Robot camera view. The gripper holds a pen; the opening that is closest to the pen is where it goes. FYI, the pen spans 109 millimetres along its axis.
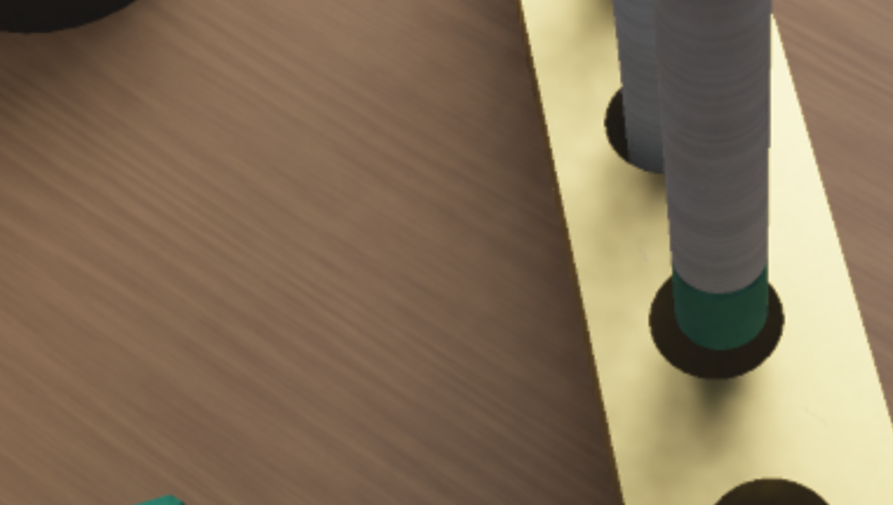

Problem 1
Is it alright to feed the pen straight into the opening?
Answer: Yes. It's lined up and straight, so push it straight in.
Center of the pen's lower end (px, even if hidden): (721, 313)
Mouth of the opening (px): (716, 318)
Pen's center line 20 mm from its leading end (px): (717, 190)
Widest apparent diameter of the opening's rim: 136 px
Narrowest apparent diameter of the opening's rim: 119 px
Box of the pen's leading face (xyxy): [686, 283, 755, 344]
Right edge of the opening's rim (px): (784, 316)
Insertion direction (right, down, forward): [0.02, 0.50, 0.86]
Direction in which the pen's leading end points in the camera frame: [0.02, 0.50, 0.86]
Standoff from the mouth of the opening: 2 mm
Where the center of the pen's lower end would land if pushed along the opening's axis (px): (721, 326)
